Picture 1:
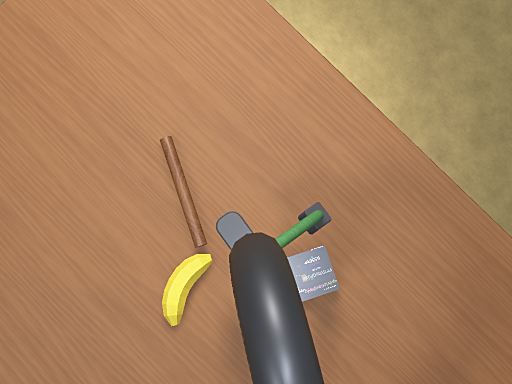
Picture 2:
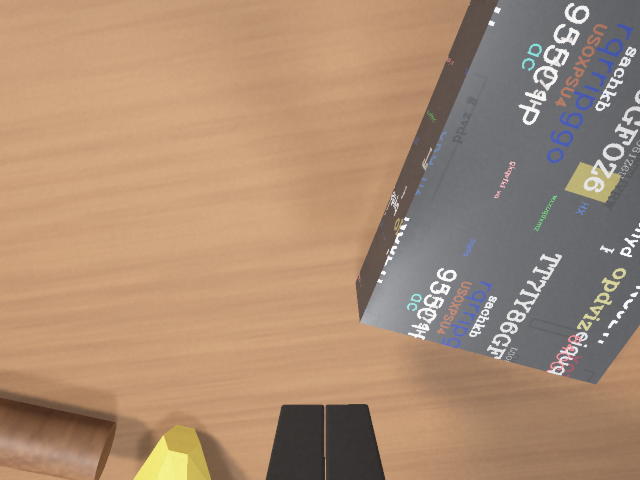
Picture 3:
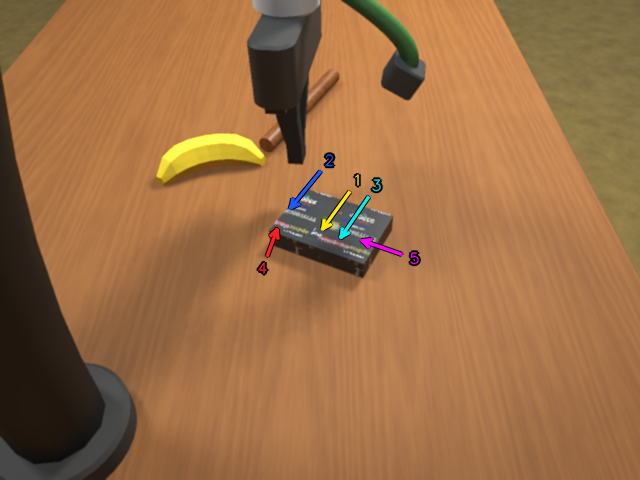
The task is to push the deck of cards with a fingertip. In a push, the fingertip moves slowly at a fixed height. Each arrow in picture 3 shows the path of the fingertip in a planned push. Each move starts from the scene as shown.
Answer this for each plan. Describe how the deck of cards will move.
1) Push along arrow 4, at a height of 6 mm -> It slides, and turns clockwise by about 25° (seen from above).
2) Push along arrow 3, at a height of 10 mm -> It slides, and turns clockwise by about 25° (seen from above).
